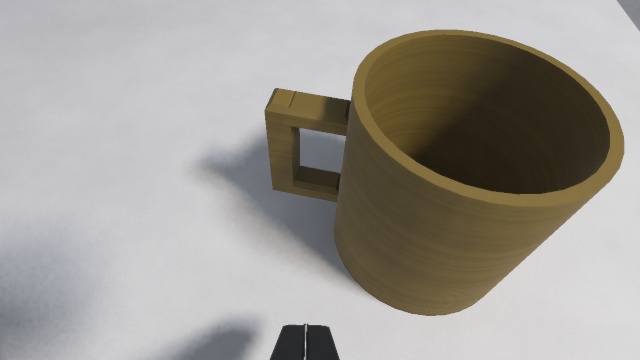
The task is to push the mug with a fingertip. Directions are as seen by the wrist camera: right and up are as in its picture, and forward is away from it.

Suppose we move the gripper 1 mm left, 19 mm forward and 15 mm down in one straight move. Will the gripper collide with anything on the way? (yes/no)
no

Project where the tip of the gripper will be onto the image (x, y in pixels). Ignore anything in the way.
[305, 351]

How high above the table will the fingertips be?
11 mm

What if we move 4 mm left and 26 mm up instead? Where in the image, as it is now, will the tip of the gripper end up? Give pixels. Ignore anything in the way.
[293, 240]

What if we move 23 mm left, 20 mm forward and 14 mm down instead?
[242, 346]

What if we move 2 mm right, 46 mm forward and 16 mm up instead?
[314, 246]

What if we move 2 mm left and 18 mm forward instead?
[300, 308]

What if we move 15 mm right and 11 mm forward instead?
[353, 316]

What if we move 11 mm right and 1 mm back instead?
[343, 332]
